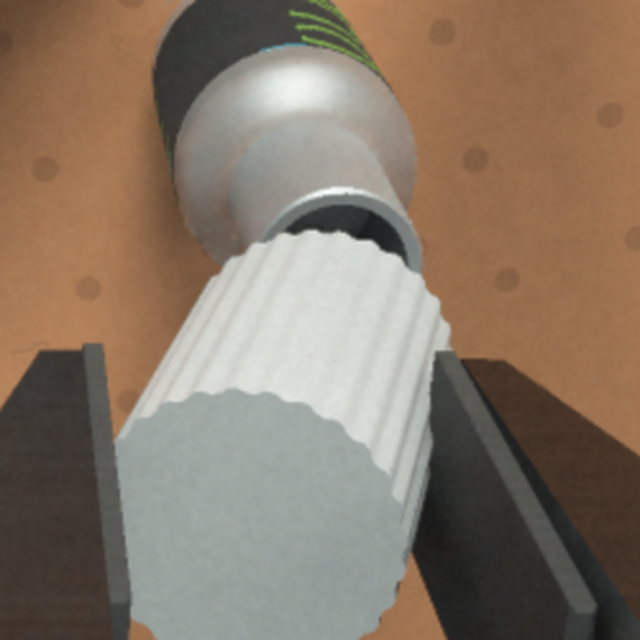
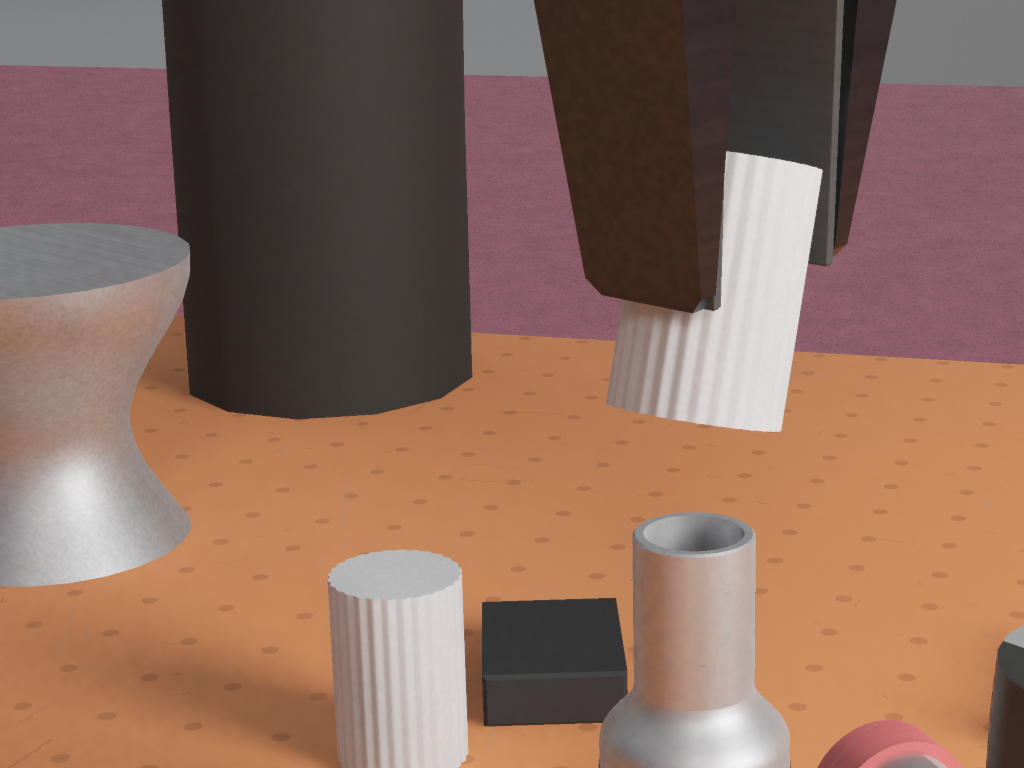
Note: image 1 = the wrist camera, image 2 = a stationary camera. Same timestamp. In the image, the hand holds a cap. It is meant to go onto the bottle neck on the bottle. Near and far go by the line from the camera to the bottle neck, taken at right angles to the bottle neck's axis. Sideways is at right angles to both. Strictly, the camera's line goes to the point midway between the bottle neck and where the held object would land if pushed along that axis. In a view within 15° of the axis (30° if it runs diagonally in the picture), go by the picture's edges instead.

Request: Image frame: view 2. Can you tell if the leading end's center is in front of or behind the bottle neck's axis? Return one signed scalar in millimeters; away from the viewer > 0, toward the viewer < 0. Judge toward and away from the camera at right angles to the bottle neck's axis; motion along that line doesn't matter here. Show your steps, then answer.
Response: View 2: leading end at [693, 416], bottle neck at [693, 532]
View 1: leading end at [318, 356], bottle neck at [337, 272]
Let g be the gap along the axis, d the offset away from view 2's camera, and s the offset to the right in view 2
s ≈ 0.0 mm
In view 2 it looks 12.5 mm out along the axis: 0.93 g + 0.36 d = 12.5
In view 1 it looks -3.5 mm across the axis (right is positive): -0.99 d - 0.13 s = -3.5
Solving: g = 12.1 mm, d = 3.5 mm
Final answer: +3.5
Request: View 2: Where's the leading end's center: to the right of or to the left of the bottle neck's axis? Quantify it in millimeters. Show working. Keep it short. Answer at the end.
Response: Leading end at [693, 416], bottle neck at [693, 532]
Gap along the axis ≈ 12.1 mm
Pushed straight on, it lands at [693, 521]
Its miss has a component of 0.2 px to the left
Scale that way ≈ 9.2 px/mm
Offset = 0.2 / 9.2 = 0.0 mm
Final answer: 0.0 mm
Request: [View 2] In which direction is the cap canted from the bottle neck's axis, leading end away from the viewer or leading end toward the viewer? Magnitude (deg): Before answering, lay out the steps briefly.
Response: If it were straight, the cap would be seen about 72° from end-on
It's seen about 86° from end-on
Its rear end leans 86 - 72 = 14° away from the viewer, so its leading end points toward the viewer
Final answer: toward, 14°
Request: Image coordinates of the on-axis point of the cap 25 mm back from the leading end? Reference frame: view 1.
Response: [254, 511]
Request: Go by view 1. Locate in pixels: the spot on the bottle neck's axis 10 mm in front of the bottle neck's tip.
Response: [357, 321]
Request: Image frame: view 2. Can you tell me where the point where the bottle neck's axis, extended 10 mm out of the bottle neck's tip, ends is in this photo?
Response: [693, 445]
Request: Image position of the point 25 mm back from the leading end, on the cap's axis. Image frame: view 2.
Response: [729, 187]
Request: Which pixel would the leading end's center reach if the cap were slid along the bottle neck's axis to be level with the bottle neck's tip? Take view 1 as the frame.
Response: [296, 295]
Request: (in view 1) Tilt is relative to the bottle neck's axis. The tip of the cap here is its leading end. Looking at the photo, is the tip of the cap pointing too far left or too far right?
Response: It's pointing too far right.
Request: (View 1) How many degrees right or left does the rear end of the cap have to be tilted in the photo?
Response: 15° right.
